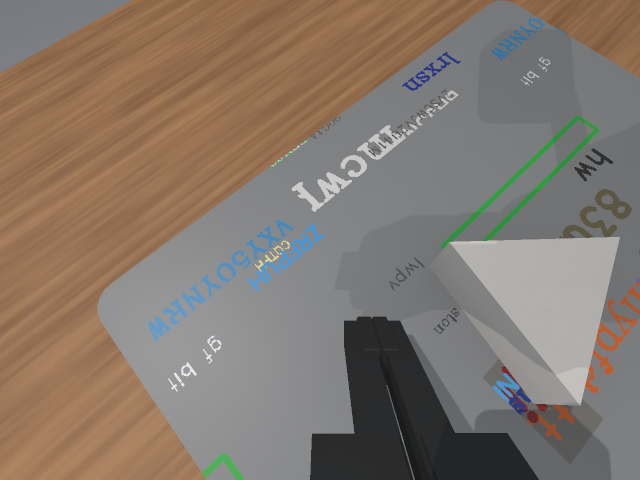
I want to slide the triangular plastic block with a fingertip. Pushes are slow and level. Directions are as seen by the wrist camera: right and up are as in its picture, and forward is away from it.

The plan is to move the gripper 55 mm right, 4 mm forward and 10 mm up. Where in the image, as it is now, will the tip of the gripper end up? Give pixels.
(502, 304)

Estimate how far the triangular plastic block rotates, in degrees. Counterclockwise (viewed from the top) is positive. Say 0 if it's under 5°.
0

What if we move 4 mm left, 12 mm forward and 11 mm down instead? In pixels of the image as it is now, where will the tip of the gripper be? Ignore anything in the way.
(359, 348)
